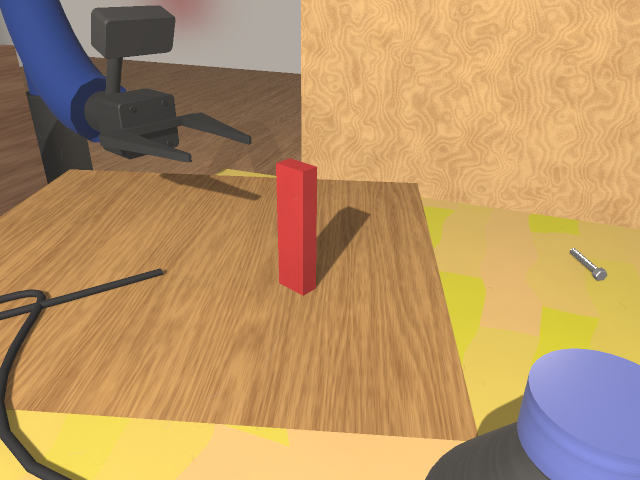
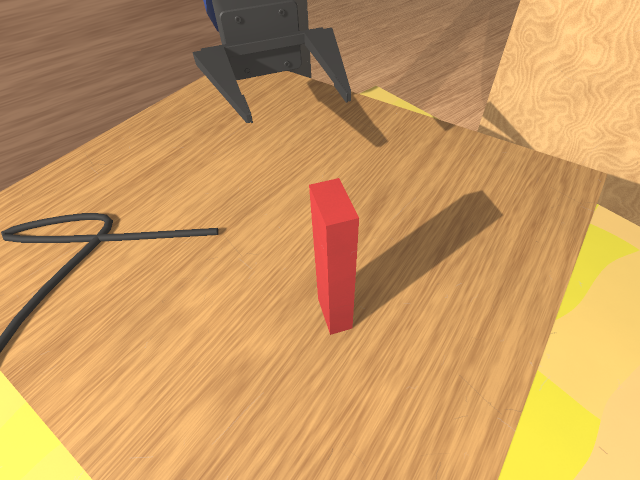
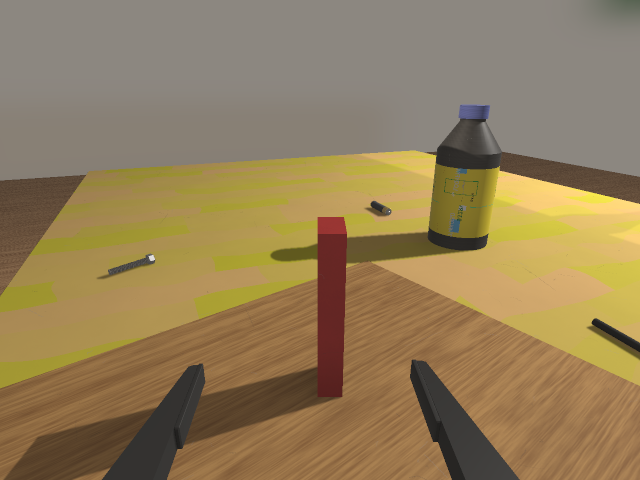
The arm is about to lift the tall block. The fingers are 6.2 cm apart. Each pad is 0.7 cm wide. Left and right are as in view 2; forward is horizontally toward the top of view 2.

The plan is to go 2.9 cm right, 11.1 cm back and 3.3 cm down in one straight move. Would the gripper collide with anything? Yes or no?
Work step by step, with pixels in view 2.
Path of the gripper's tip: (300, 108) to (354, 283)
Height above the table: 8.9 cm to 5.6 cm
Nothing is in the way.
Answer: No
